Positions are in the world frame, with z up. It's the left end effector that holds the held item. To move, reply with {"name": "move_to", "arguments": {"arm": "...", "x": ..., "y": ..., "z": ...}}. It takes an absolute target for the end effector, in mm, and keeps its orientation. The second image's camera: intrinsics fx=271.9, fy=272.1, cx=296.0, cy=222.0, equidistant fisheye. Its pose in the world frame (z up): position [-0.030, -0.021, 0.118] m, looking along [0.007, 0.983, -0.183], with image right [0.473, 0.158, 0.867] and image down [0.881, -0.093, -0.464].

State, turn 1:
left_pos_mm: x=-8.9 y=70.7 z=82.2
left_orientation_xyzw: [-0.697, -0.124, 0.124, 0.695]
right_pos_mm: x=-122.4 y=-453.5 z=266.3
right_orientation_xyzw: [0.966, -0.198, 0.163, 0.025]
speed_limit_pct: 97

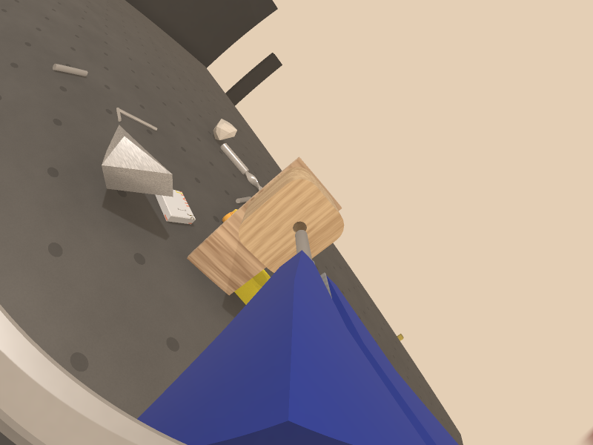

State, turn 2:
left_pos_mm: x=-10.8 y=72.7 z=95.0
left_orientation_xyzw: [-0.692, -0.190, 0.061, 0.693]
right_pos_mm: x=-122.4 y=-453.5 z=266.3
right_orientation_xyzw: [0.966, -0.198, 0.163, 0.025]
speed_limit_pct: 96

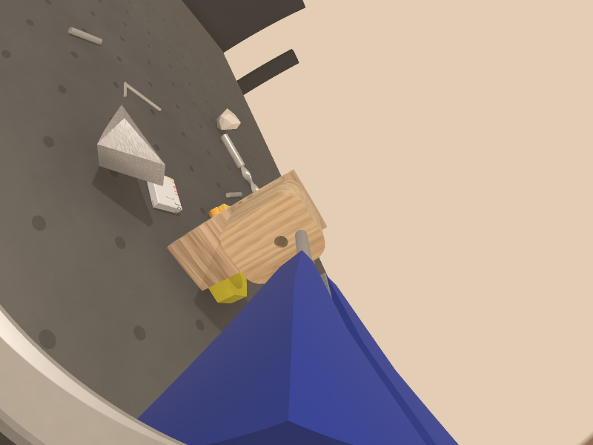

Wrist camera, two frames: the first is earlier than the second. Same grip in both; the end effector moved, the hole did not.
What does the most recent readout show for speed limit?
96%

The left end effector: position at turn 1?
x=-8.9 y=70.7 z=82.2
